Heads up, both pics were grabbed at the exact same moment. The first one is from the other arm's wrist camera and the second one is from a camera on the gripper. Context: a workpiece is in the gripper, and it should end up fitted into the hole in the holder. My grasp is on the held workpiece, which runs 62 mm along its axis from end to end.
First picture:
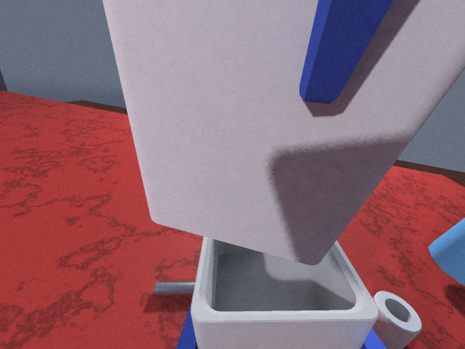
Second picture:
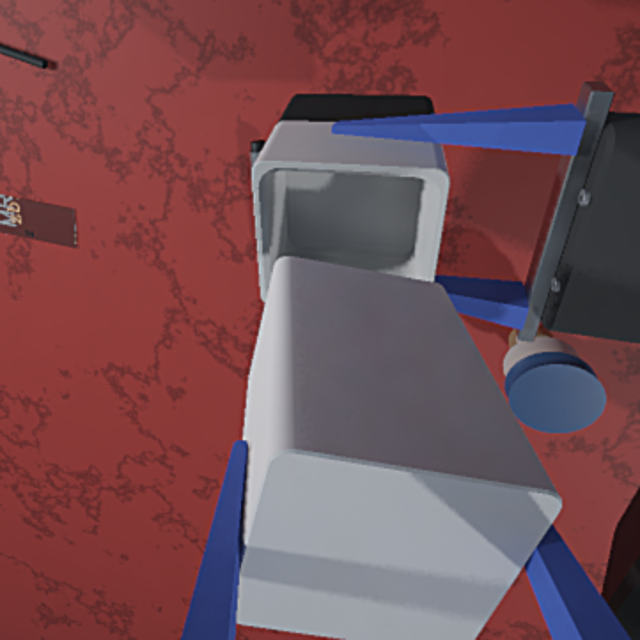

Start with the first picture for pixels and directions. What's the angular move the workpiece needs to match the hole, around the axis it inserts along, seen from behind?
13 degrees counterclockwise
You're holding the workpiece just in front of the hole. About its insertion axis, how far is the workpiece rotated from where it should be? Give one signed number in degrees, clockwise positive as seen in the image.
+13°
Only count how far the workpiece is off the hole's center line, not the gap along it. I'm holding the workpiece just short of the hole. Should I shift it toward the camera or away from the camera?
I should shift it away from the camera.
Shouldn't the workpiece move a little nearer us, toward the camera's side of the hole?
No
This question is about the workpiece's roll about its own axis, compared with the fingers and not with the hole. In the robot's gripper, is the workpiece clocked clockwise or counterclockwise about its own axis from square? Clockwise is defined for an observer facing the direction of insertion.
Clockwise
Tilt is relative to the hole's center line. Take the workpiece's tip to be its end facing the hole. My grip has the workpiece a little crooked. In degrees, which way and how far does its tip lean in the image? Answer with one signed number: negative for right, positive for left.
9°
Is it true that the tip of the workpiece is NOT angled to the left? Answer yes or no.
no
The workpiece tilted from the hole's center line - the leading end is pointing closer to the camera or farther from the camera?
Farther
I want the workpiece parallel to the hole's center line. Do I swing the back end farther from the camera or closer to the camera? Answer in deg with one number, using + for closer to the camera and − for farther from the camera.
-10
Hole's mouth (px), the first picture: x=270, y=244
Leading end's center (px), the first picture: x=246, y=186
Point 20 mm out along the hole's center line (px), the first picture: x=274, y=207
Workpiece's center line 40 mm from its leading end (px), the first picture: x=272, y=57
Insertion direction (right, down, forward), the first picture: [0.01, 0.89, 0.46]
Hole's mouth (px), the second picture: x=343, y=246
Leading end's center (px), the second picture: x=341, y=338
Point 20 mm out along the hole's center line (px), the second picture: x=338, y=284
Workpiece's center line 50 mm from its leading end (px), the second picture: x=368, y=499
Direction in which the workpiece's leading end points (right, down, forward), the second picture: [0.03, -0.41, 0.91]
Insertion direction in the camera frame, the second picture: [0.21, -0.52, 0.83]
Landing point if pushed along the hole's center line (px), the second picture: x=349, y=274
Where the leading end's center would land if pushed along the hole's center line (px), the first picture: x=245, y=248
